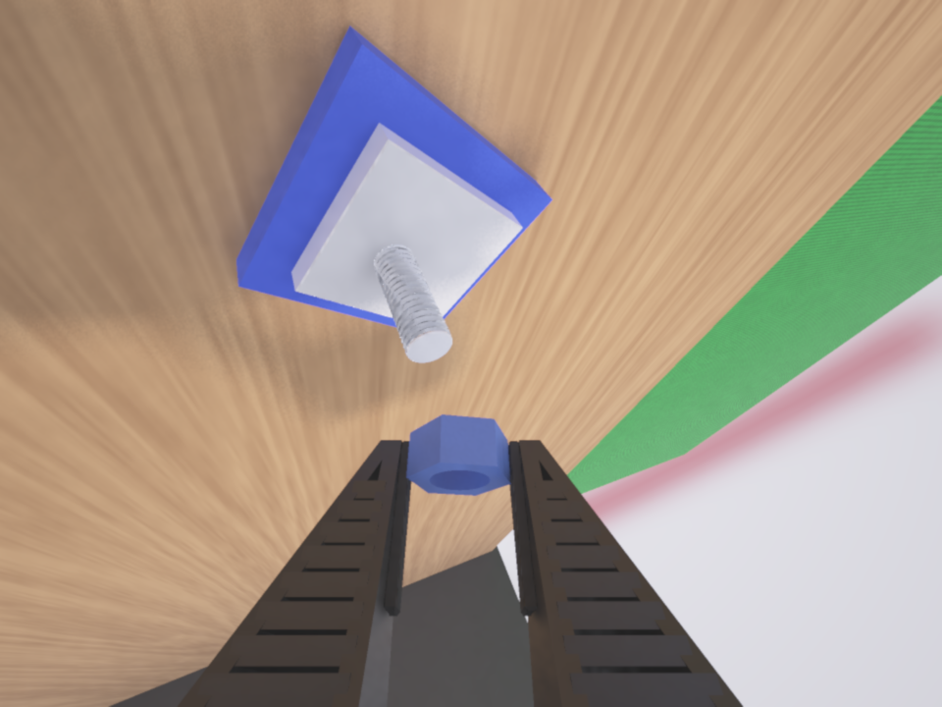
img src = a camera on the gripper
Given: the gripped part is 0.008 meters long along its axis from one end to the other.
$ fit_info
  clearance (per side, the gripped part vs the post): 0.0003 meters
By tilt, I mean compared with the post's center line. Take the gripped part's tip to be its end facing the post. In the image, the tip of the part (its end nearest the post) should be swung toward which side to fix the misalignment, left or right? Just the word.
left
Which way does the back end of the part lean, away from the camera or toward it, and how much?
Toward the camera, 4.7 degrees.
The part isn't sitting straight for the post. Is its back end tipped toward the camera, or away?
Toward
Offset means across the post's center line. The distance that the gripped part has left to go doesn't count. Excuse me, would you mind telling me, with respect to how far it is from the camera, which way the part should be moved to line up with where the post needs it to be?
Nearer the camera
